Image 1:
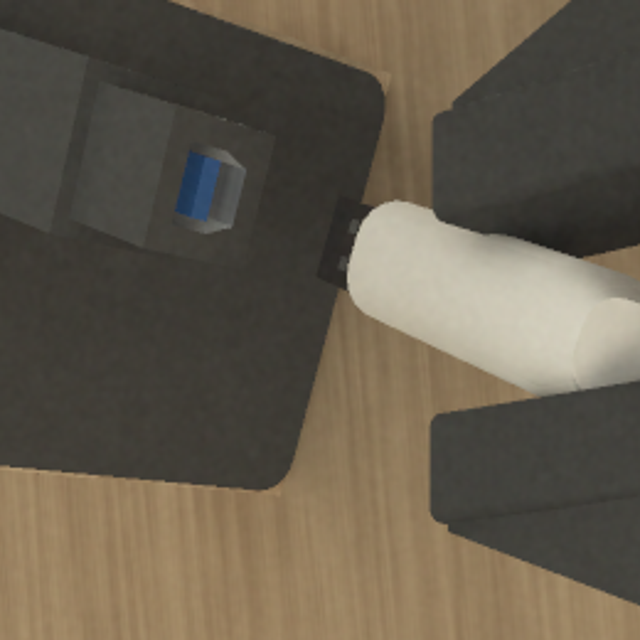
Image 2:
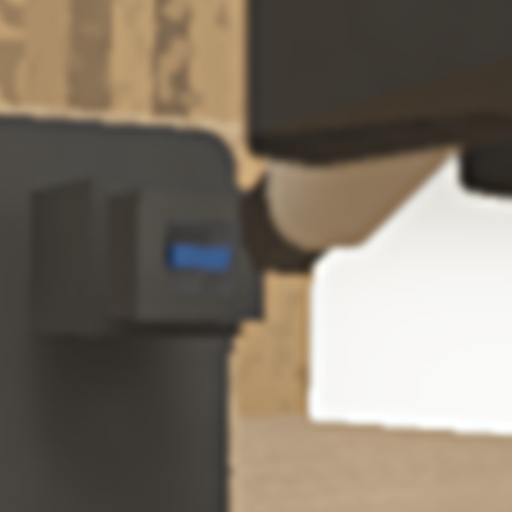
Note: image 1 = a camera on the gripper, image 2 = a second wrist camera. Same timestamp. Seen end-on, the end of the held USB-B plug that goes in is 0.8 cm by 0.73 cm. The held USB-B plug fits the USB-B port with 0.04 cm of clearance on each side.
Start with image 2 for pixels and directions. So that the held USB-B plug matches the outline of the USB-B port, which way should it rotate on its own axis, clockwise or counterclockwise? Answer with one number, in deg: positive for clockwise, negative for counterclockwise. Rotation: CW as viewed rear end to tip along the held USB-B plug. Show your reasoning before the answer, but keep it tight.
Across its tip, its midline runs from (239, 238) to (316, 244)
Matched to the USB-B port, that would run from (239, 239) to (316, 243)
So it's rolled about 2° clockwise
Final answer: -2
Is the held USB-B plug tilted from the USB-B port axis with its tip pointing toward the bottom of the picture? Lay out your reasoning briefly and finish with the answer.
Tip at (278, 241)
10 mm back along its center line: (314, 200)
If it were straight, that would be at (314, 238)
The difference has a component of 38.7 px toward the top of the picture
At about 10.85 px/mm, that's 38.7 / 10.85 = 3.6 mm
Its rear end leans asin(3.6 / 10) = 21° that way, so its tip points toward the bottom of the picture
Final answer: yes
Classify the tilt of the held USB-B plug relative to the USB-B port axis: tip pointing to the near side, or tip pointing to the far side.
near side
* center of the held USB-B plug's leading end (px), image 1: (359, 246)
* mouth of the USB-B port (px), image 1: (210, 191)
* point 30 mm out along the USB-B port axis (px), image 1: (407, 262)
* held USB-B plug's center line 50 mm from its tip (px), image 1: (613, 348)
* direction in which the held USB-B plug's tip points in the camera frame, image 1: [-0.46, -0.37, 0.81]
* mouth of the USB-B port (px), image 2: (203, 257)
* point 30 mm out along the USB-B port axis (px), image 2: (299, 251)
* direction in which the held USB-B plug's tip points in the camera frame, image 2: [-0.41, 0.27, 0.87]
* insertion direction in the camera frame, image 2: [-0.41, -0.09, 0.91]
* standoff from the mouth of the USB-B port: 24.3 mm
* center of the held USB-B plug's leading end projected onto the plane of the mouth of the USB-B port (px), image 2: (203, 247)
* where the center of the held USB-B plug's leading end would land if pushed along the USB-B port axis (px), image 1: (203, 189)
